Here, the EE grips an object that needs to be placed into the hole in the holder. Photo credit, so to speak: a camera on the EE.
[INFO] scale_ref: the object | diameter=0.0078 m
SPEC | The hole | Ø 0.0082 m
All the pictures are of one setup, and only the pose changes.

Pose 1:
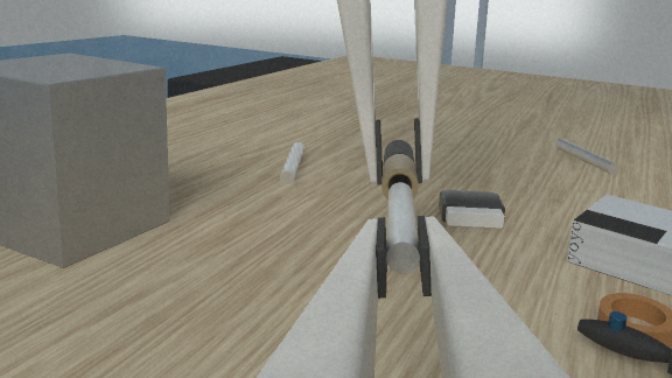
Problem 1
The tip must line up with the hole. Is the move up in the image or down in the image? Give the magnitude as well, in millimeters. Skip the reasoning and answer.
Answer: 0 mm
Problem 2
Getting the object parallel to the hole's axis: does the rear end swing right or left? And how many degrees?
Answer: 0°
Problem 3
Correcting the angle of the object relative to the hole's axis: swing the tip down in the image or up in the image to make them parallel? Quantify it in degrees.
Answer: 0°
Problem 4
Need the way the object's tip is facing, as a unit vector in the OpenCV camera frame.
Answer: [0.00, -0.14, 0.99]

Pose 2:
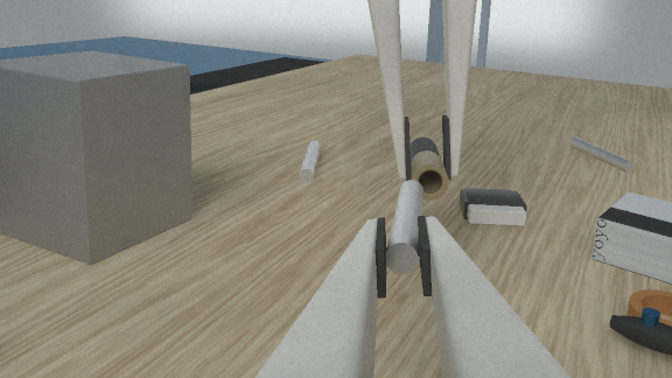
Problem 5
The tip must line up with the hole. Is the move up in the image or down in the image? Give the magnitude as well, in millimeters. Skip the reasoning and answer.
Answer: 0 mm
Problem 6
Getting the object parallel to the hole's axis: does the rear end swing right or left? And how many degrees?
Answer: Right, 4°
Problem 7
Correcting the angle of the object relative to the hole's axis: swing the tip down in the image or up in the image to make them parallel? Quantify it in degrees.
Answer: Down, 1°
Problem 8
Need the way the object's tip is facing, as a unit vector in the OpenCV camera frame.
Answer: [0.07, -0.16, 0.98]

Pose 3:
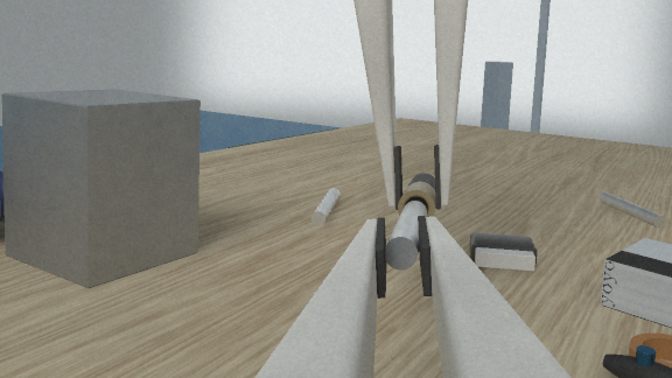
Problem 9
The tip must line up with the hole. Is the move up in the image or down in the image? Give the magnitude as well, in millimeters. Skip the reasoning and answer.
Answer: 0 mm
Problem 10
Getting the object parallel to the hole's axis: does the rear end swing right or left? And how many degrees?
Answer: 0°
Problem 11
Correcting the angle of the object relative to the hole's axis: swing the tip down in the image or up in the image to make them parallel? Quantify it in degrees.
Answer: 0°
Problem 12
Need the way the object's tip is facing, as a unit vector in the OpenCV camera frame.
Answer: [0.09, -0.02, 1.00]

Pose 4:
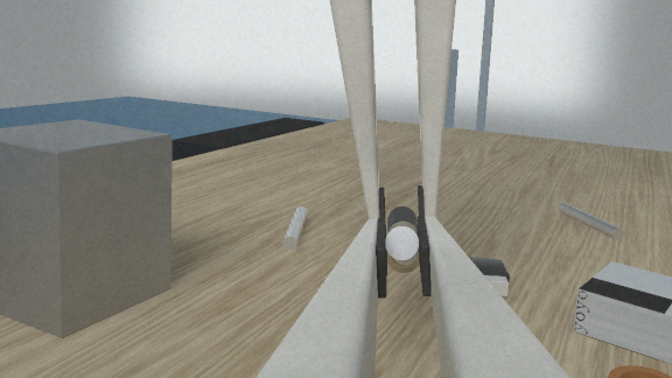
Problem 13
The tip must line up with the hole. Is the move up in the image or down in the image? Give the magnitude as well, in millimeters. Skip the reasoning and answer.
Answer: Down, 4 mm
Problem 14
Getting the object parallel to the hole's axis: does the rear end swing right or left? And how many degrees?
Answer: Right, 1°
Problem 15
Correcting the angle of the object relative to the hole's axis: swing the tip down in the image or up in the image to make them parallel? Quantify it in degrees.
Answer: Up, 17°
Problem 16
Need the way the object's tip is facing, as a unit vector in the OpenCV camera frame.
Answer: [0.03, 0.25, 0.97]

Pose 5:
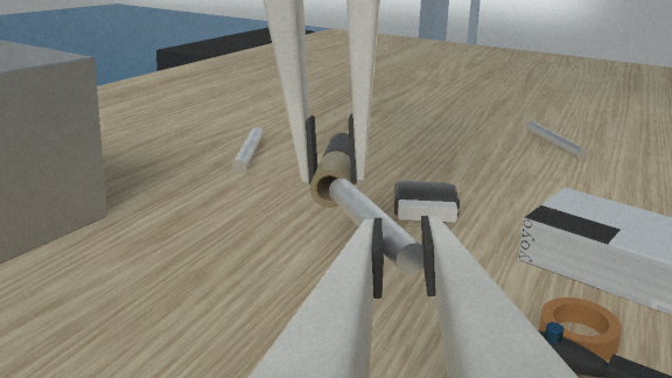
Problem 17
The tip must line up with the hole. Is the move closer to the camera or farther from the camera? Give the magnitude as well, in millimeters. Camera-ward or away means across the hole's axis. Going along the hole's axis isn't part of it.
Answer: Farther, 1 mm
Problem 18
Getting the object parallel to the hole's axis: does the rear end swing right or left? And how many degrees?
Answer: Left, 20°
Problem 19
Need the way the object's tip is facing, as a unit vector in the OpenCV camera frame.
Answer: [-0.37, -0.18, 0.91]

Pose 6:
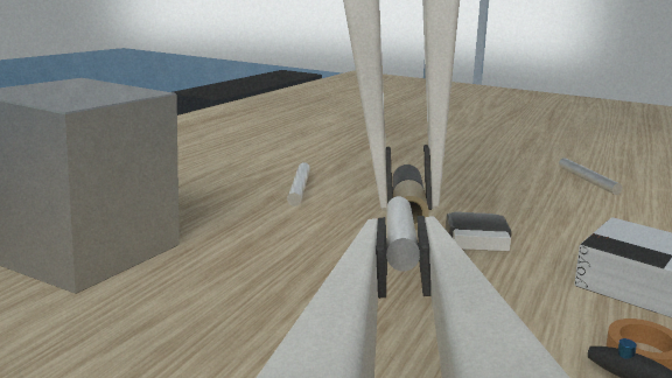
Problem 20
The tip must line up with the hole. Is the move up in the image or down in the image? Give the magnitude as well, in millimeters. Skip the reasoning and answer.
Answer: Down, 5 mm
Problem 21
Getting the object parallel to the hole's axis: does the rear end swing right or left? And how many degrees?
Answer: 0°
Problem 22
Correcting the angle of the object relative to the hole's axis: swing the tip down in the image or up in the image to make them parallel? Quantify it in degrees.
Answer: Up, 4°
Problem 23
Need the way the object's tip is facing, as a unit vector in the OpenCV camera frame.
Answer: [-0.01, -0.05, 1.00]

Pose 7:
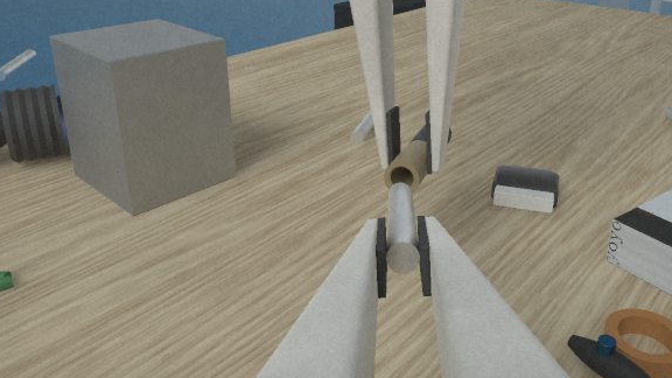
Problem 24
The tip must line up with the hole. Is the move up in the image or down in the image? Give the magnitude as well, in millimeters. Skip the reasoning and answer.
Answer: Up, 1 mm
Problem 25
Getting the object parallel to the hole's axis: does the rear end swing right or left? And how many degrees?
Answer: Left, 16°
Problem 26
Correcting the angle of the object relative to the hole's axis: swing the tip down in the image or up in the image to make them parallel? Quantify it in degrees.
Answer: Up, 7°
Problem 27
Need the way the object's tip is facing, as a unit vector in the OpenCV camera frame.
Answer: [0.00, -0.14, 0.99]

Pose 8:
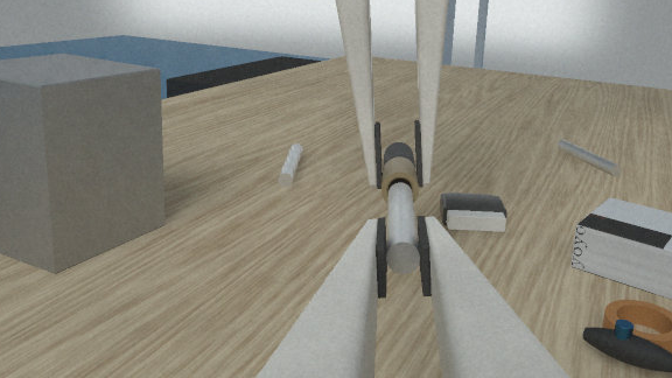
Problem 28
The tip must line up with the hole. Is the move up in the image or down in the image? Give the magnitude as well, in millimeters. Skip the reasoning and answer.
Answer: 0 mm
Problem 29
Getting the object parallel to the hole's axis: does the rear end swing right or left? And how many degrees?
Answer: 0°
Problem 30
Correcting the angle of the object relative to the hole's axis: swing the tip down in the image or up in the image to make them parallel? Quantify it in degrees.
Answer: 0°
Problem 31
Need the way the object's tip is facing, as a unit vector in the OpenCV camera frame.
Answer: [0.00, -0.14, 0.99]
